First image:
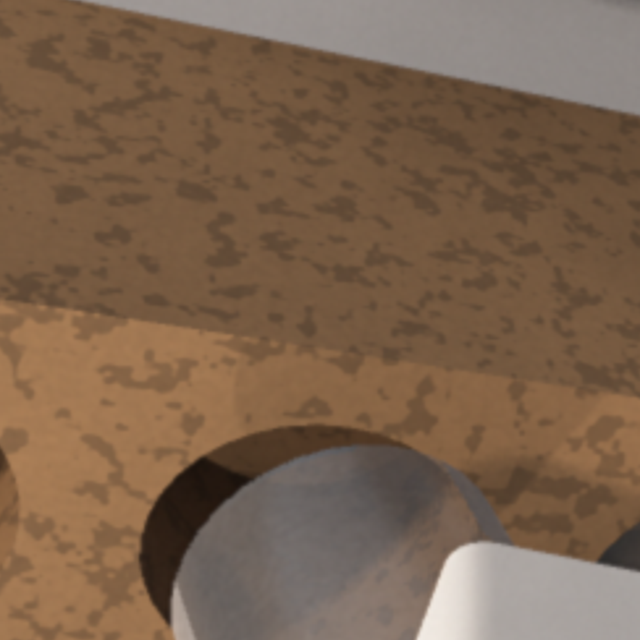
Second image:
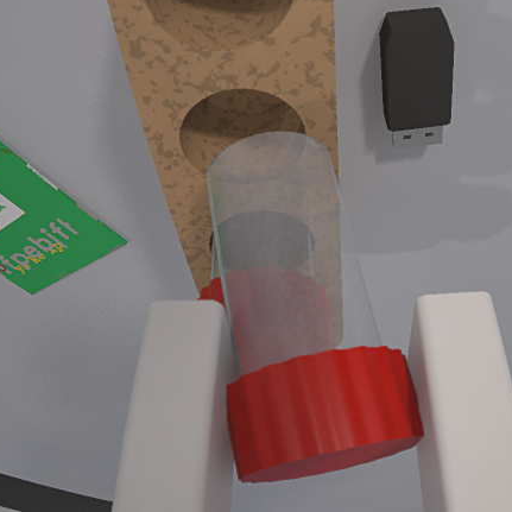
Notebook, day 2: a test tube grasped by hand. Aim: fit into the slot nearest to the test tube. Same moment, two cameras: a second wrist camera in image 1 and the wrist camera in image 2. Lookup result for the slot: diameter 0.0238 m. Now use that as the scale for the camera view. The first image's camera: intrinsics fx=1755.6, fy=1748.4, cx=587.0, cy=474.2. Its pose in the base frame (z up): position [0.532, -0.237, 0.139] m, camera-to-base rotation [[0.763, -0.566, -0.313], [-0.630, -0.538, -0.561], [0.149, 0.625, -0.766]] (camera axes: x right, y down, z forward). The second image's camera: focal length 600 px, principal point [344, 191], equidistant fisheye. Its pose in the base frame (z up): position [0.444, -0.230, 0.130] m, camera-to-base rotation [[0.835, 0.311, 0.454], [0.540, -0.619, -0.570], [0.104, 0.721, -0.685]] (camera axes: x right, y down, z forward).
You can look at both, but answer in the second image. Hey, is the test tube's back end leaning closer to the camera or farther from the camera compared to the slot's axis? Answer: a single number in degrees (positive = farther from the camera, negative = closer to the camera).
+11
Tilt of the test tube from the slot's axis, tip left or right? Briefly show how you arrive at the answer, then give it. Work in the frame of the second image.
Tip at [268, 167]
50 mm back along its center line: [331, 449]
If it were straight, that would be at [278, 439]
The difference has a component of 56.8 px right
At about 7.33 px/mm, that's 56.8 / 7.33 = 7.7 mm
Its back end leans asin(7.7 / 50) = 9° that way, so its tip points left
So: Left
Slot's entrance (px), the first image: [312, 558]
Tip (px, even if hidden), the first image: [338, 580]
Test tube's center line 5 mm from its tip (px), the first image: [359, 625]
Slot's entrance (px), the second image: [242, 139]
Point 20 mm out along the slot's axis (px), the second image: [240, 220]
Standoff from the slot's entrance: 7.3 mm
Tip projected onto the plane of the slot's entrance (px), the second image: [267, 140]
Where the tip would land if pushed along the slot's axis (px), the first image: [334, 509]
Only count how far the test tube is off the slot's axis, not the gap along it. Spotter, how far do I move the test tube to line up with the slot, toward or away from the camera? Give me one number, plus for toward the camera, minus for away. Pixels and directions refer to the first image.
-4.4 mm
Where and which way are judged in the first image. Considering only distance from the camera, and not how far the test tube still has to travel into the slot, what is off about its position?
It is too close to the camera
